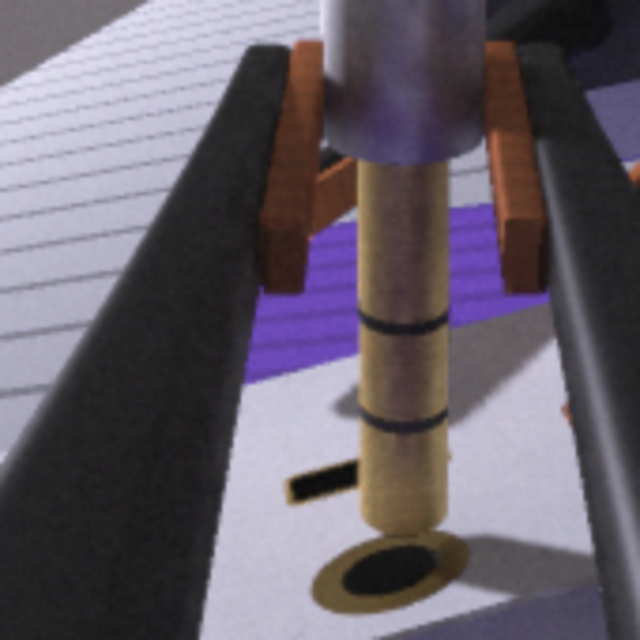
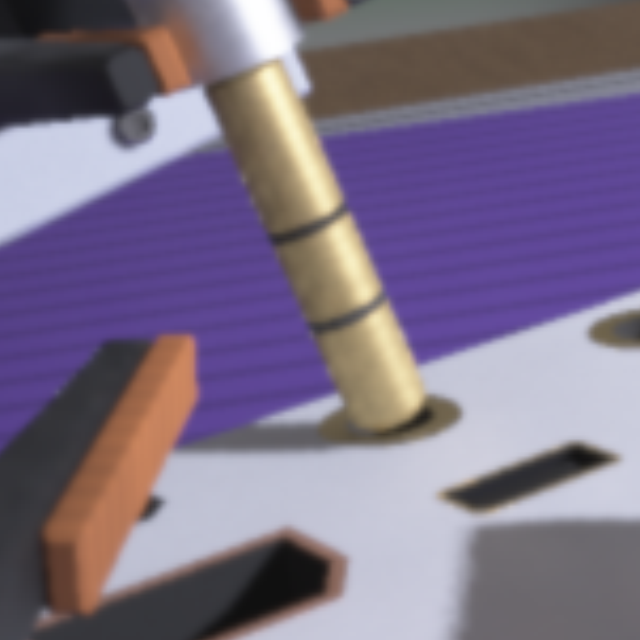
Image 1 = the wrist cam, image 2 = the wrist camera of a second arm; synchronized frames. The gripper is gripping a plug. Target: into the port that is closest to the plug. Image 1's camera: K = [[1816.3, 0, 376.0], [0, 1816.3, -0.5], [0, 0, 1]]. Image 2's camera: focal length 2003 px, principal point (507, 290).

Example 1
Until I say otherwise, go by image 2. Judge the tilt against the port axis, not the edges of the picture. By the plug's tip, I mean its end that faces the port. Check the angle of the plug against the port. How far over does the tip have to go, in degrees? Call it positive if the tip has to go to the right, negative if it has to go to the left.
-16°

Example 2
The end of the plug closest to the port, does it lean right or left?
It leans right.

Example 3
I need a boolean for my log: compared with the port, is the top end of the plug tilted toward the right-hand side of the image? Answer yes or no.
no

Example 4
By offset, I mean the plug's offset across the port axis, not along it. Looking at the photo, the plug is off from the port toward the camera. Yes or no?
Yes
